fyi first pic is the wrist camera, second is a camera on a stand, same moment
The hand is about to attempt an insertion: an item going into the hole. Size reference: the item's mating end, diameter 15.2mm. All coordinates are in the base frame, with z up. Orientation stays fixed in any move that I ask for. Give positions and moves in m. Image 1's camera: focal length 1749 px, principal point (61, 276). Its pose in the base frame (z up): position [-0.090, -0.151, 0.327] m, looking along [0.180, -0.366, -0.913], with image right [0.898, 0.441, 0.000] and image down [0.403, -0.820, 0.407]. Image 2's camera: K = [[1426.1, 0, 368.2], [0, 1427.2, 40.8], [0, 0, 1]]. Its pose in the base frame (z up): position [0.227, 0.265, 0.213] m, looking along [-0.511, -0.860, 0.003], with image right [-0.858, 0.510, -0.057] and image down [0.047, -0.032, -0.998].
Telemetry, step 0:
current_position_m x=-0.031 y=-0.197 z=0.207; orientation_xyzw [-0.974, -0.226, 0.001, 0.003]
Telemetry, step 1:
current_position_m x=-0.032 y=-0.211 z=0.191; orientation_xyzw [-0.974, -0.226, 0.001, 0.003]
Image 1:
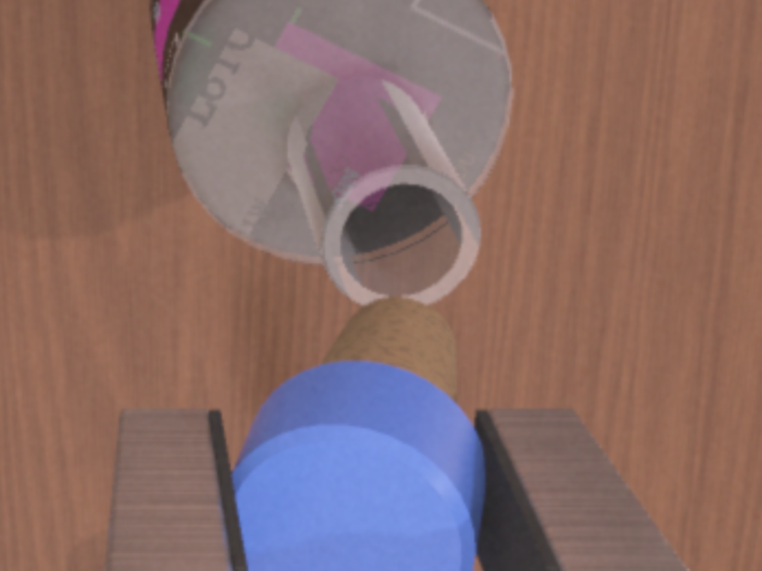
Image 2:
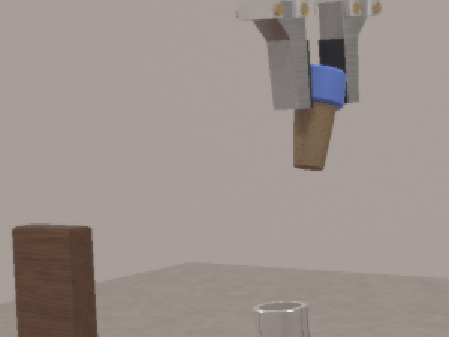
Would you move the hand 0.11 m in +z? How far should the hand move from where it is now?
x=0.000 y=0.000 z=0.110
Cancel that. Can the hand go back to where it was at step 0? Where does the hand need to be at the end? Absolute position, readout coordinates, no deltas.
x=-0.031 y=-0.197 z=0.207
